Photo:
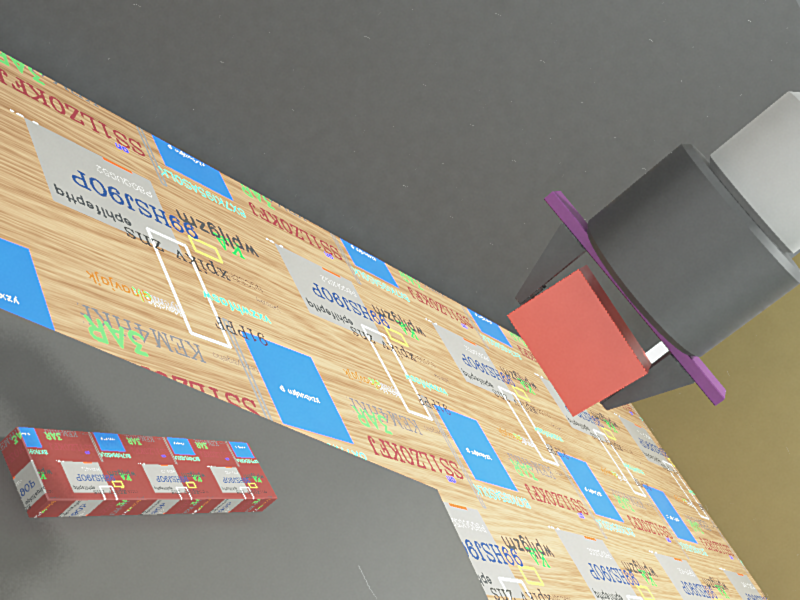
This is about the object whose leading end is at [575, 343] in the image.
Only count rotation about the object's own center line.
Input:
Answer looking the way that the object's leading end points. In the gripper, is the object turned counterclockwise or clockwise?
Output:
Counterclockwise
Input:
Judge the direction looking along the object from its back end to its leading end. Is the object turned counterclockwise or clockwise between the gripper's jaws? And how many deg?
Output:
Counterclockwise, 6 degrees
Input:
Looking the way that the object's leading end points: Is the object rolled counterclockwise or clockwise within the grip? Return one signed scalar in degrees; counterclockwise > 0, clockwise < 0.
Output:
6
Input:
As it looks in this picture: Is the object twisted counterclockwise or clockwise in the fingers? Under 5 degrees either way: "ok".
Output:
Clockwise
